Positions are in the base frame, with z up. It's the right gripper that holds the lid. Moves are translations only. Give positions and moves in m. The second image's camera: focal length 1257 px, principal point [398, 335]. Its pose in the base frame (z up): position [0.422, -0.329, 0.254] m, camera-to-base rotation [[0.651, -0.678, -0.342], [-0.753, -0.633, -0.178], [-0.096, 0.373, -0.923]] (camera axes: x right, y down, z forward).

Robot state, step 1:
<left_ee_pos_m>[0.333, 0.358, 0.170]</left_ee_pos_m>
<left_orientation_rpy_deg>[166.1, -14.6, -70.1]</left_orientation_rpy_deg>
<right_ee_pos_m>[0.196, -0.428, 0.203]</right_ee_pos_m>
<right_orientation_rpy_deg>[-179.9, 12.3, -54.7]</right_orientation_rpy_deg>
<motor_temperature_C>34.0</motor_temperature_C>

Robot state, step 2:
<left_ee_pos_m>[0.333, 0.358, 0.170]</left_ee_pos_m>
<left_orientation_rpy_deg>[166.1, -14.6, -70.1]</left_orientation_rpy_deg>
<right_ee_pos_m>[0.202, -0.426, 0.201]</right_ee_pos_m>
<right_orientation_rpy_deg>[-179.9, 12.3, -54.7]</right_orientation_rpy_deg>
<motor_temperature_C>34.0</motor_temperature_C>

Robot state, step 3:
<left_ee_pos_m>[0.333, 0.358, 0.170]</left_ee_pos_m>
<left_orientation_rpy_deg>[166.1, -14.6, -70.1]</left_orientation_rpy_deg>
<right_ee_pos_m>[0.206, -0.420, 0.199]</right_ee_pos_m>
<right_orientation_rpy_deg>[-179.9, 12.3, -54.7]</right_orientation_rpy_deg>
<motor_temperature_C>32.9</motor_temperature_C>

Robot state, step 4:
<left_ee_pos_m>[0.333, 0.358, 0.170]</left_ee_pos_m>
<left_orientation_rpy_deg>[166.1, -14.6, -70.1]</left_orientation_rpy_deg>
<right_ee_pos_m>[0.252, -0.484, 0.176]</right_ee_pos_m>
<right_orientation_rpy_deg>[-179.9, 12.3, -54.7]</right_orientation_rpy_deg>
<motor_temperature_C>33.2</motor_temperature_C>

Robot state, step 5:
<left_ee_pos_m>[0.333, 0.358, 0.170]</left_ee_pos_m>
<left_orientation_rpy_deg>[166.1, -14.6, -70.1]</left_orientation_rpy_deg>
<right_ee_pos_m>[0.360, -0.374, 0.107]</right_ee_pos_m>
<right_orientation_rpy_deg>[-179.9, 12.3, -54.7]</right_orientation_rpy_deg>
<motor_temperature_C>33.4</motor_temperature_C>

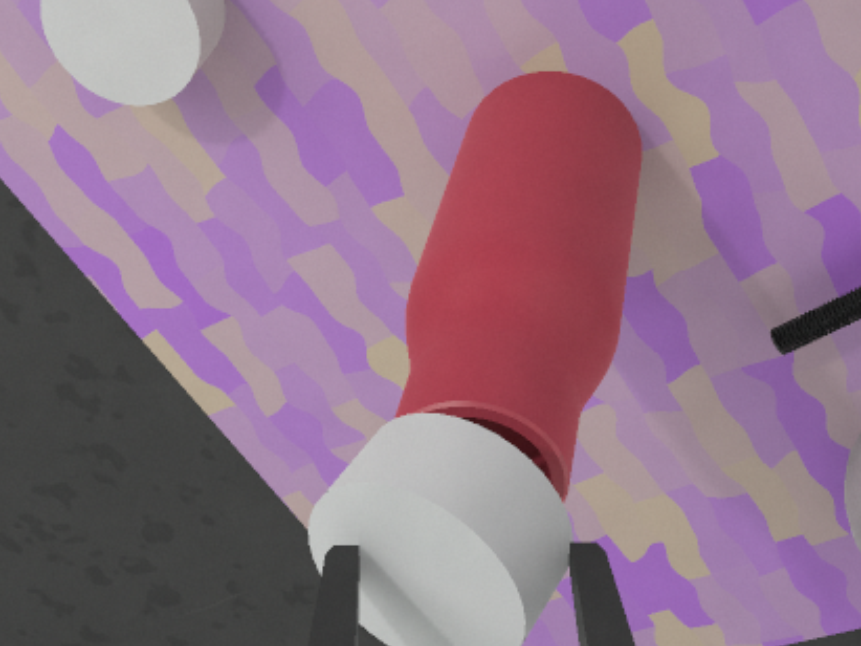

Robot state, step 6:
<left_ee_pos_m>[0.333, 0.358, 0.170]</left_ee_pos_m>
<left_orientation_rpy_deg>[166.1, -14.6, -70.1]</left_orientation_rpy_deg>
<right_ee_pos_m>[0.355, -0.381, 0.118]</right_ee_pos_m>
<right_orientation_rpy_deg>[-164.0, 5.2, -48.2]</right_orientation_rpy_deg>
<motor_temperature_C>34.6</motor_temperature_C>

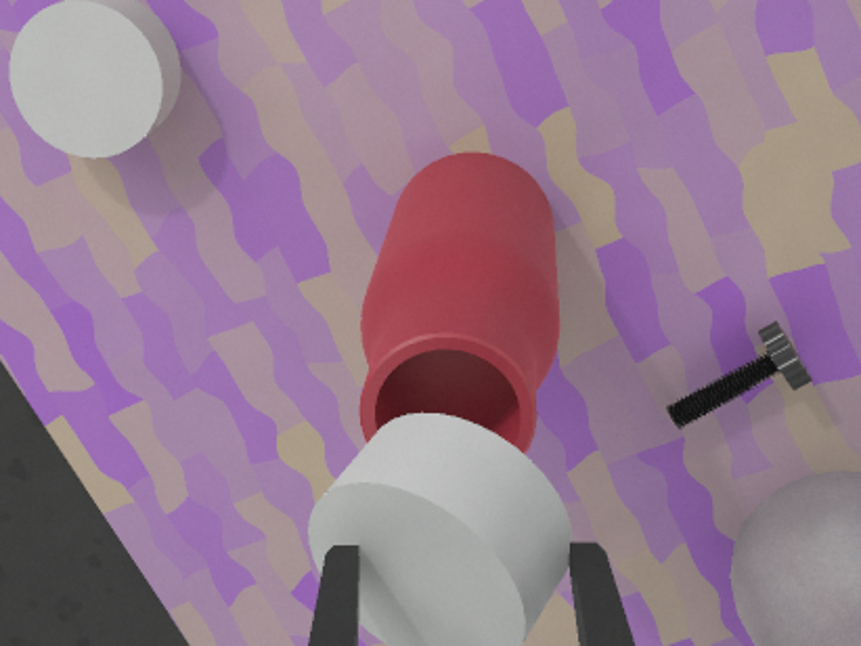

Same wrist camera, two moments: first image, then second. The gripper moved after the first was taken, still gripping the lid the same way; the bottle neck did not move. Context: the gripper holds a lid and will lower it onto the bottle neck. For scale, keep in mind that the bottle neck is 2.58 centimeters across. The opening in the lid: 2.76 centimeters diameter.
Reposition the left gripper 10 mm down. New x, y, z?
[0.333, 0.358, 0.160]
